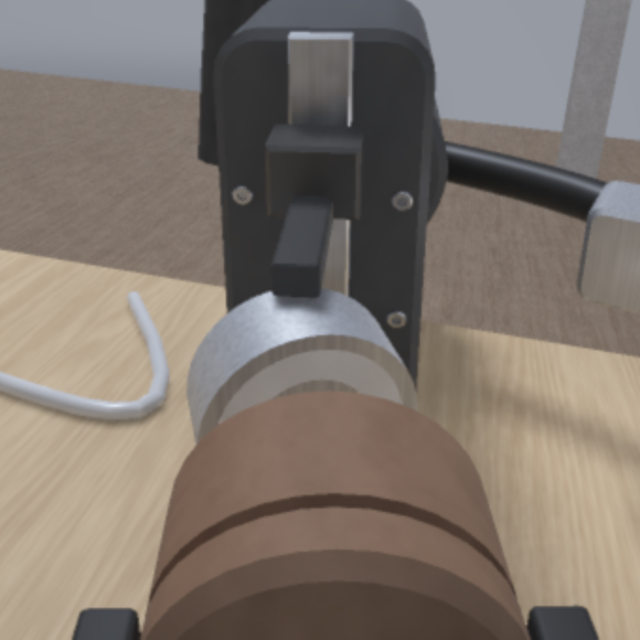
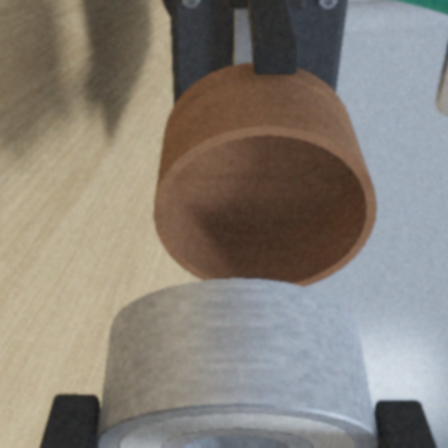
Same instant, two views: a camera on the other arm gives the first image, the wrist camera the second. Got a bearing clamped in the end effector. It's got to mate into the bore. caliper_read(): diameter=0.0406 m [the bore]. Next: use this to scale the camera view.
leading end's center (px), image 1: [311, 431]
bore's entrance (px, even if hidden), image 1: [327, 520]
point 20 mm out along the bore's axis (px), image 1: [322, 424]
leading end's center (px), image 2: [233, 336]
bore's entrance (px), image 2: [264, 218]
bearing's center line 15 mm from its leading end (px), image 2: [236, 440]
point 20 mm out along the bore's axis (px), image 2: [271, 300]
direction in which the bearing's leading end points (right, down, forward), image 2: [0.01, -0.71, 0.70]
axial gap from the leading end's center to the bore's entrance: 25.8 mm
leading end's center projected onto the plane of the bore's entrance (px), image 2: [231, 224]
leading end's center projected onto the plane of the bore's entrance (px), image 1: [313, 554]
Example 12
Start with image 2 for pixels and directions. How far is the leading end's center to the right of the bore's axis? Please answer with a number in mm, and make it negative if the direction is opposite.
-6.7
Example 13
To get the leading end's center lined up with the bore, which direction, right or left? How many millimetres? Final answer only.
right, 6.7 mm
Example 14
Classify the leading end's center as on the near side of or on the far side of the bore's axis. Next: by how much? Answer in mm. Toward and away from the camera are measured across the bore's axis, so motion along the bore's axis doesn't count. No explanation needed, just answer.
far side, 1.4 mm
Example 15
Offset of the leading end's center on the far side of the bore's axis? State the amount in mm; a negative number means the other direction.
1.4
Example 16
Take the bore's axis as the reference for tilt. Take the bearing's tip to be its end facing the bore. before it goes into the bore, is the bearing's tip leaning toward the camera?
yes
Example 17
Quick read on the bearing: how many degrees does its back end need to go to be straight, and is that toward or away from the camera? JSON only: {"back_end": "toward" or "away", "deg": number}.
{"back_end": "toward", "deg": 14}
